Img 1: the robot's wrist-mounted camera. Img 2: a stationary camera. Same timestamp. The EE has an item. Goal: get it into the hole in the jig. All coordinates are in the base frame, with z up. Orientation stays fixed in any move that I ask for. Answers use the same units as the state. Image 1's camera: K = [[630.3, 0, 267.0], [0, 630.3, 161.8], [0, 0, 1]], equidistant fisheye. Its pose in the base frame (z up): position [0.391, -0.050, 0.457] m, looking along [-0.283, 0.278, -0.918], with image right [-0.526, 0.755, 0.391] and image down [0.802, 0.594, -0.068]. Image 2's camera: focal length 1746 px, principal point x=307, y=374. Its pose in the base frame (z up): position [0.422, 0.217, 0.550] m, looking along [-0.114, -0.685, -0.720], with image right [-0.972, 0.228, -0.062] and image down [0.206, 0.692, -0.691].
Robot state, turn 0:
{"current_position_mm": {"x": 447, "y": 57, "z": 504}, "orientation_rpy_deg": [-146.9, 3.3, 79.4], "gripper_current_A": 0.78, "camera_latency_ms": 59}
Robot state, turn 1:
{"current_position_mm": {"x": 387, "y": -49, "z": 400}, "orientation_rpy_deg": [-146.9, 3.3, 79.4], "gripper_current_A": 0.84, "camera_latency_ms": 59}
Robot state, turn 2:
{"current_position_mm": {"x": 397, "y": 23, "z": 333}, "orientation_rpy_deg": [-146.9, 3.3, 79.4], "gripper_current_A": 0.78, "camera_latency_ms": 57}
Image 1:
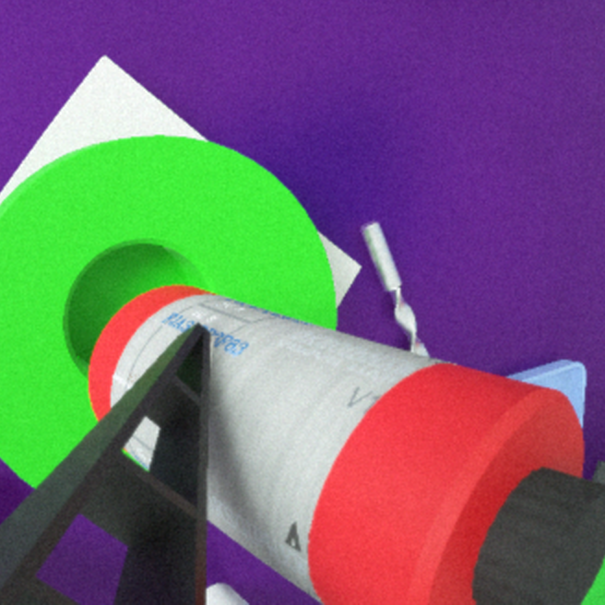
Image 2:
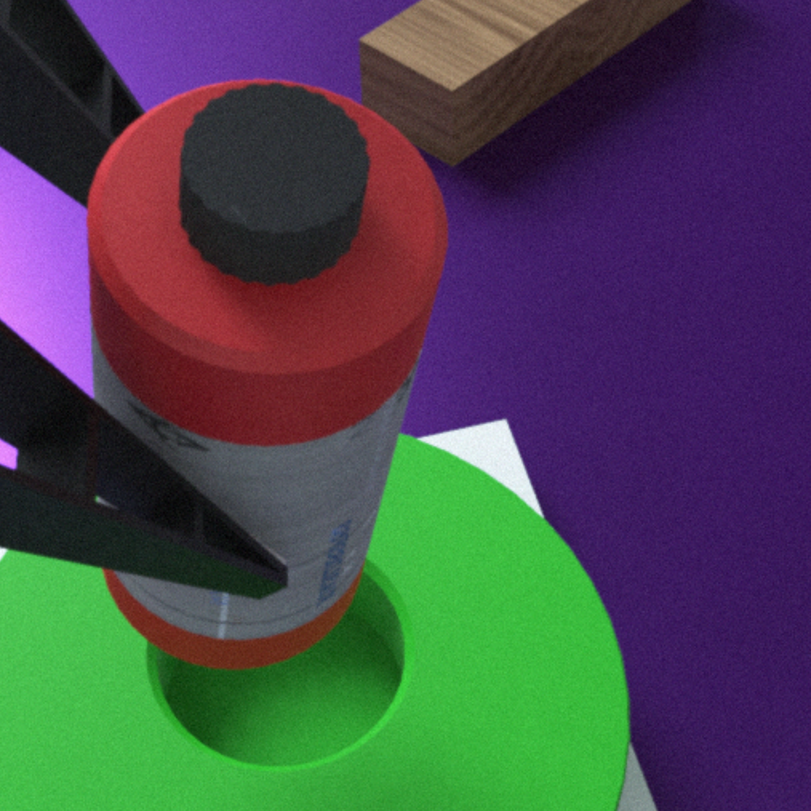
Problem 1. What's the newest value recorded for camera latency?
57 ms

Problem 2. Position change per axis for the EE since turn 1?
{"x": 10, "y": 72, "z": -67}

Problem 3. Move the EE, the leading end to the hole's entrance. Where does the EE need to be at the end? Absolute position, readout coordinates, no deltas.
{"x": 390, "y": 20, "z": 294}
